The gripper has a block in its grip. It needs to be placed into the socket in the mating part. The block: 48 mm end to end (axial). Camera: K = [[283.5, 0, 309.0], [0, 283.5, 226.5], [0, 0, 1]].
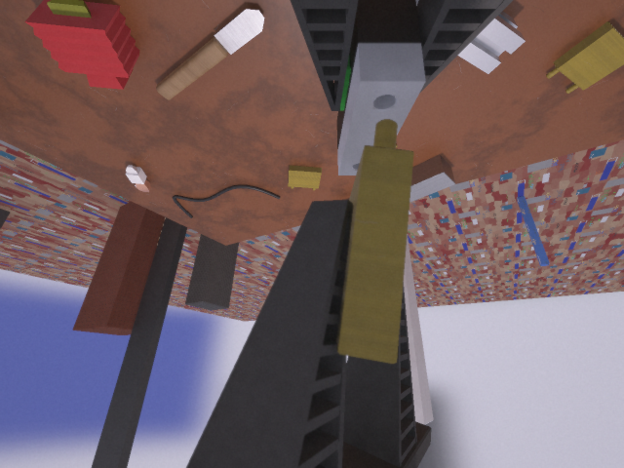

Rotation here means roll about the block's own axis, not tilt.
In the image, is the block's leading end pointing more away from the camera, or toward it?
away
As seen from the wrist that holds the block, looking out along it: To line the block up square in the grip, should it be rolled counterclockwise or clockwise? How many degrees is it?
30 deg counterclockwise
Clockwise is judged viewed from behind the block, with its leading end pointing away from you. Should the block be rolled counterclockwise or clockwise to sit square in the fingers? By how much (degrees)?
30 deg counterclockwise
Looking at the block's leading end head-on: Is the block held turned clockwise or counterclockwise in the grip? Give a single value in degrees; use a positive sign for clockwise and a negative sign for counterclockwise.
-30
